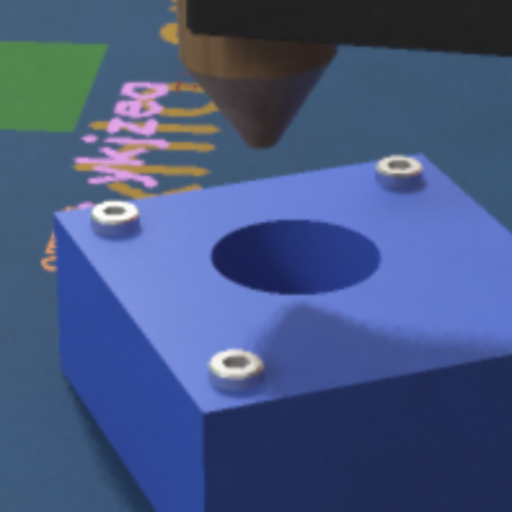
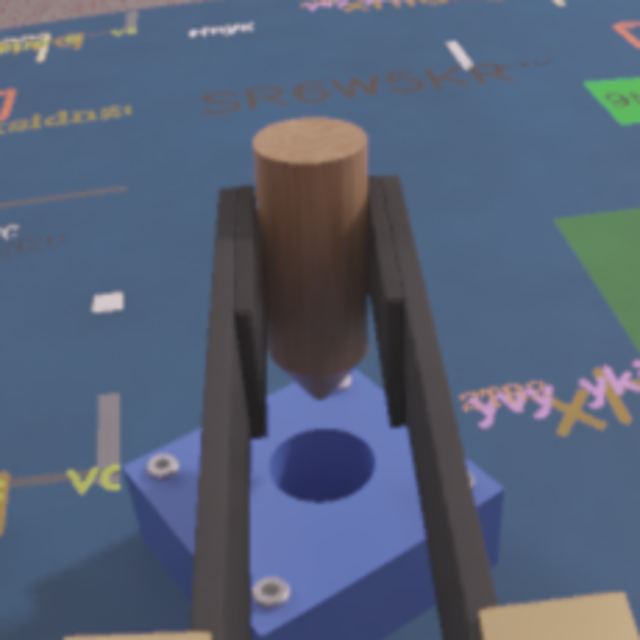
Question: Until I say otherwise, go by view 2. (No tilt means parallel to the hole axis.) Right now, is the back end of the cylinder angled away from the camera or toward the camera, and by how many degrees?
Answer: Away from the camera, 3 degrees
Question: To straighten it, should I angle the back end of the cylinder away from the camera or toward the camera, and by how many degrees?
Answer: Toward the camera, 3 degrees
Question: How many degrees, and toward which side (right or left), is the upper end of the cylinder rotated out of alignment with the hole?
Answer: 2° to the right
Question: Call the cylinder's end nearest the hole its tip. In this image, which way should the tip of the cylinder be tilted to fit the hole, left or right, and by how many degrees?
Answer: Right, 2 degrees
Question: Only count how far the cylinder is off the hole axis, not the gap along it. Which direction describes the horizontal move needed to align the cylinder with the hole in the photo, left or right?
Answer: Left
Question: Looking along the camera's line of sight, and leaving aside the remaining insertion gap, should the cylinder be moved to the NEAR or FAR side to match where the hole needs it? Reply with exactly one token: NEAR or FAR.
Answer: NEAR
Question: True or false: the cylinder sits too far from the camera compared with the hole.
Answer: True
